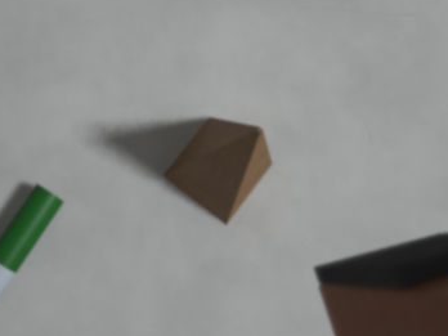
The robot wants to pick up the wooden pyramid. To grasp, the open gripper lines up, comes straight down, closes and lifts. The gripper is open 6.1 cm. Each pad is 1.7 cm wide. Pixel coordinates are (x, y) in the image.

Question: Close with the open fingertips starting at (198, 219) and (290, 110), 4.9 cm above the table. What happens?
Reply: It's held firmly, and lifts cleanly.
